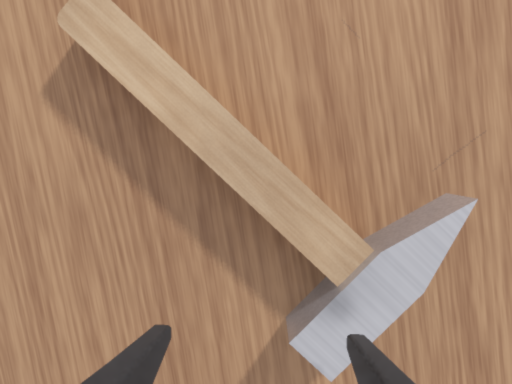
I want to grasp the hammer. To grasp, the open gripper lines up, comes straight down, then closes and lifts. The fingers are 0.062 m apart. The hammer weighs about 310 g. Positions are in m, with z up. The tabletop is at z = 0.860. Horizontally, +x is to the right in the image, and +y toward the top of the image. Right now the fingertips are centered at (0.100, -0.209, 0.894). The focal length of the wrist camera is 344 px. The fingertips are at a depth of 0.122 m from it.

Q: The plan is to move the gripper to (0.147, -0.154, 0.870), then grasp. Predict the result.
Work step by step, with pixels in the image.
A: Open fingertips: (300, 175) and (453, 181)
Their height above the table: 0.010 m
Way in: a finger hits the hammer at (290, 182).
Answer: A finger hits the hammer on the way in.
